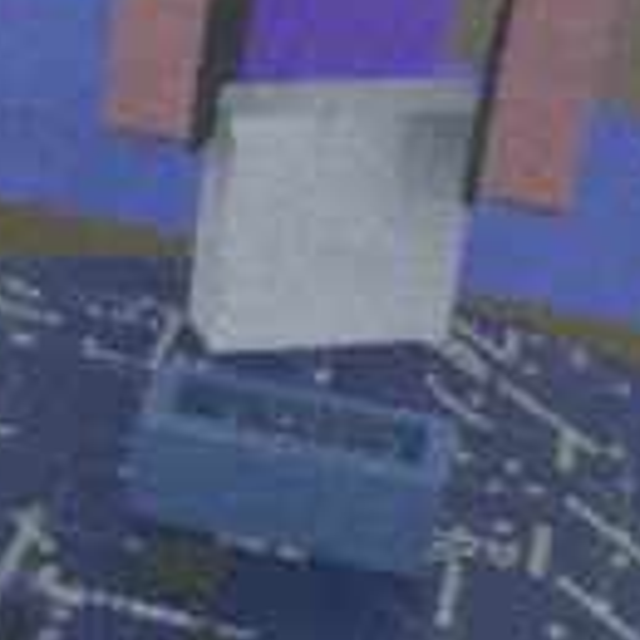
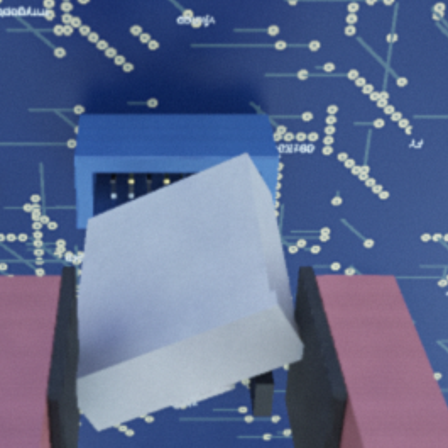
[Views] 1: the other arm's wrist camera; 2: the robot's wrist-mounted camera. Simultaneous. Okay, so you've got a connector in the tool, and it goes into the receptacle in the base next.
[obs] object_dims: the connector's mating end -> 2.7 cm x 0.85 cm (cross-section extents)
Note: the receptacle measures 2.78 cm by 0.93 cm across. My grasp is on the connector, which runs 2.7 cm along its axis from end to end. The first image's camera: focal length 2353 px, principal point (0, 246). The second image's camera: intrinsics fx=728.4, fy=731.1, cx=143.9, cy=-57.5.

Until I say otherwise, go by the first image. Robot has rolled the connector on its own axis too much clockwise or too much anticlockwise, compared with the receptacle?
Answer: anticlockwise
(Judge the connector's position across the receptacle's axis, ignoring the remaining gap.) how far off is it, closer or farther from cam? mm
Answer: farther, 5 mm
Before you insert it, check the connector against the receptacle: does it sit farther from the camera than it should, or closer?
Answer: Farther
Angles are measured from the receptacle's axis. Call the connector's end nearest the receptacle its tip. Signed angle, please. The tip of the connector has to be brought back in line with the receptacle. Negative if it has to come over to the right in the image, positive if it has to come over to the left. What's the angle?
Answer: 2°
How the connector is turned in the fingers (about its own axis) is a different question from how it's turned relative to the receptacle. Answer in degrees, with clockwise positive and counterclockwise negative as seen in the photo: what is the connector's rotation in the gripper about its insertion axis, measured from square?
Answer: -29°
